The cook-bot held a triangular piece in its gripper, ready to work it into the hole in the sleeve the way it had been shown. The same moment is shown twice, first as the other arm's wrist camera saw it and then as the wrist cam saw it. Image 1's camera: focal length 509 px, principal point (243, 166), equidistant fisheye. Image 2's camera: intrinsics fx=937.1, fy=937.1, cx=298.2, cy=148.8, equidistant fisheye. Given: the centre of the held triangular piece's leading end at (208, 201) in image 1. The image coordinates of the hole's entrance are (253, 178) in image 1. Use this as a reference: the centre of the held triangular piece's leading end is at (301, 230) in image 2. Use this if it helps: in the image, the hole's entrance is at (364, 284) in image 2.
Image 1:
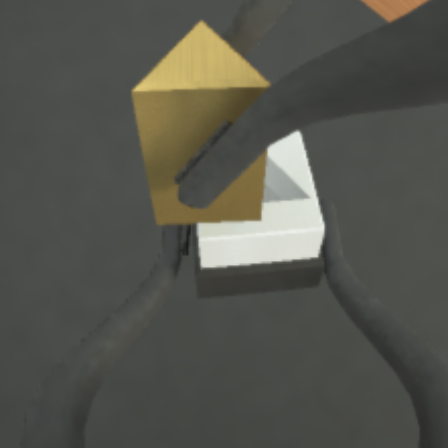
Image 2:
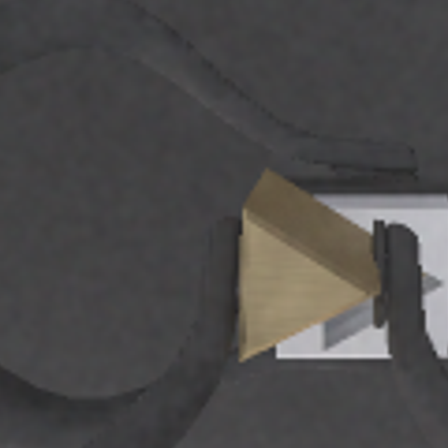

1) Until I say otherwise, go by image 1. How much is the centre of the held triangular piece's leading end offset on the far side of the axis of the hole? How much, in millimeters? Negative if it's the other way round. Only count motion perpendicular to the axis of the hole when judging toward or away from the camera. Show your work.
Image 1: tip at (208, 201), hole at (253, 178)
Image 2: tip at (301, 230), hole at (364, 284)
Let g be the gap along the axis, d the offset away from image 1's camera, and s the offset to the right in image 1
s ≈ -9.1 mm
In image 1 it looks -4.7 mm out along the axis: 0.64 g + 0.77 d + 0.05 s = -4.7
In image 2 it looks -8.1 mm across the axis (right is positive): 0.97 d - 0.25 s = -8.1
Solving: g = 6.2 mm, d = -10.7 mm
So: -10.7
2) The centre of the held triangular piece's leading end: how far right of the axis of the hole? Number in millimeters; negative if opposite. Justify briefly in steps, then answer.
Tip at (208, 201), hole at (253, 178)
Gap along the axis ≈ 6.3 mm
Pushed straight in, it lands at (209, 220)
Its miss has a component of 44.2 px left
Scale that way ≈ 4.85 px/mm
Offset = 44.2 / 4.85 = 9.1 mm
So: -9.1
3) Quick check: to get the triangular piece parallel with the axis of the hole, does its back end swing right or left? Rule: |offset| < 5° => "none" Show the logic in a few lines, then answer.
Tip at (208, 201)
30 mm back along its center line: (202, 80)
If it were straight, that would be at (200, 77)
The difference has a component of 1.9 px right
At about 6.81 px/mm, that's 1.9 / 6.81 = 0.3 mm
Its back end leans asin(0.3 / 30) = 1° that way, so its tip points left
So: none
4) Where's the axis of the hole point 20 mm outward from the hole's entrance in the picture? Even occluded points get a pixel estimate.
(256, 109)
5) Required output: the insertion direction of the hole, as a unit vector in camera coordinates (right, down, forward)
[-0.01, 0.66, 0.75]
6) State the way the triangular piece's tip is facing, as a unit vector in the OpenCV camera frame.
[-0.02, 0.64, 0.77]
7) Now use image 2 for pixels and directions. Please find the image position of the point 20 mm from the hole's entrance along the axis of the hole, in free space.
(369, 320)
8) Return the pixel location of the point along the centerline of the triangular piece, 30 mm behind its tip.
(288, 281)
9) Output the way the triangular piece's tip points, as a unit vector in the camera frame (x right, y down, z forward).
[0.05, -0.12, 0.99]
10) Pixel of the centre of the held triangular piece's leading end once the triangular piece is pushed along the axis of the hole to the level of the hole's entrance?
(302, 223)
